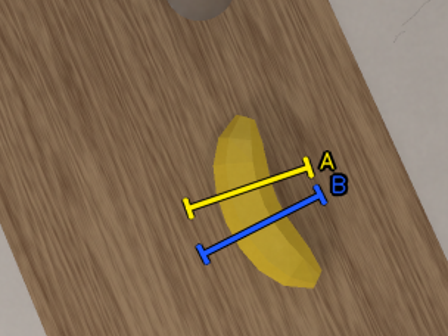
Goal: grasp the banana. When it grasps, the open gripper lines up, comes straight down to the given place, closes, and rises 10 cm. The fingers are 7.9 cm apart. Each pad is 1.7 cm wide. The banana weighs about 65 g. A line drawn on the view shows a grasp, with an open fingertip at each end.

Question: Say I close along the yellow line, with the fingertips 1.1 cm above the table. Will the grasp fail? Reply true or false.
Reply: false
